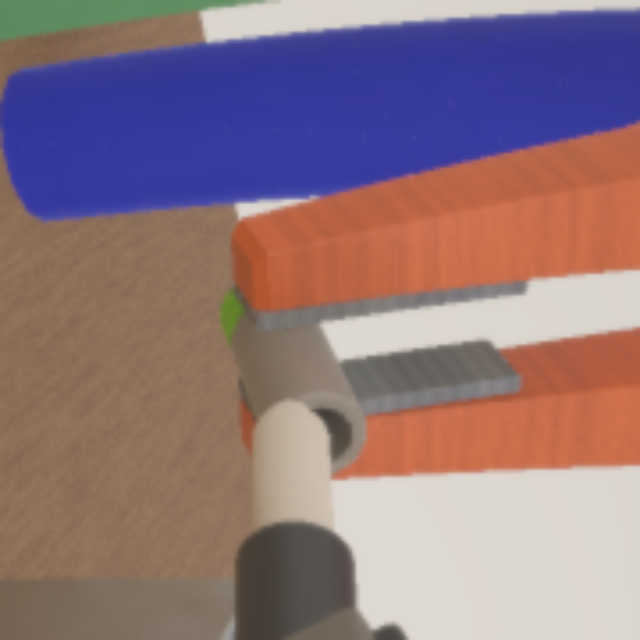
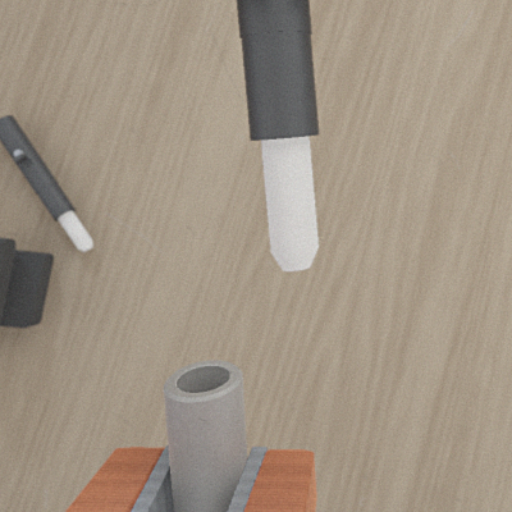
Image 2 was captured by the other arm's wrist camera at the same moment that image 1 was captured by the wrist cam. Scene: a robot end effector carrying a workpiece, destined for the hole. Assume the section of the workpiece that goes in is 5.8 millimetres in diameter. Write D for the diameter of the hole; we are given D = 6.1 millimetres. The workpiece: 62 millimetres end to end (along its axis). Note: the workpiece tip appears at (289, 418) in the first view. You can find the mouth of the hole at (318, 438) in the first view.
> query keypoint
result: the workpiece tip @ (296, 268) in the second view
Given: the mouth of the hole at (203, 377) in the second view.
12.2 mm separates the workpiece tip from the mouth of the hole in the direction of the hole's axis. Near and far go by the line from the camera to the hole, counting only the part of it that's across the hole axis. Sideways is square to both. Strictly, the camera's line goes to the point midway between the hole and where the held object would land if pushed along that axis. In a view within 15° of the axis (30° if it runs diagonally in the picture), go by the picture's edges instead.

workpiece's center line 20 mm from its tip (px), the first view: (295, 603)
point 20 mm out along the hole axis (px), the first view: (374, 581)
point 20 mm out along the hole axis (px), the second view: (192, 222)
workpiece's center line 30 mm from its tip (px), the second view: (275, 28)
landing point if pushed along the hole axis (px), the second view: (300, 357)
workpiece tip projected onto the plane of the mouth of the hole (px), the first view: (257, 339)

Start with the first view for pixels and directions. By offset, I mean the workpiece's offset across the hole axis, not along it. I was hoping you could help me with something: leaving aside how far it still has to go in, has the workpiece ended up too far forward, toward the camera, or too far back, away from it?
forward

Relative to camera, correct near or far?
Far

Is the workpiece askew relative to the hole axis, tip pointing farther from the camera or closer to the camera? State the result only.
closer

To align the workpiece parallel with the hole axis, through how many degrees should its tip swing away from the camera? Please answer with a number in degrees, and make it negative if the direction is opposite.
2

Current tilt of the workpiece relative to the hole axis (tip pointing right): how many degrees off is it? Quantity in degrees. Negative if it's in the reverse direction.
12

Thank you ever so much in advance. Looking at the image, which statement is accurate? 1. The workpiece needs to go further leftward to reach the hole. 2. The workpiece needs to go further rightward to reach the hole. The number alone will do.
2

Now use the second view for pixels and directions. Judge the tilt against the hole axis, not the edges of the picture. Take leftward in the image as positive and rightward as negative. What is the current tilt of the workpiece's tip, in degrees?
-2°

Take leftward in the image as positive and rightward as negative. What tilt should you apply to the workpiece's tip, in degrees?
2°

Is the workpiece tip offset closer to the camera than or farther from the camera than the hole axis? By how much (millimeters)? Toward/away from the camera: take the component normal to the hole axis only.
farther, 2 mm

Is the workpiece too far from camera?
Yes
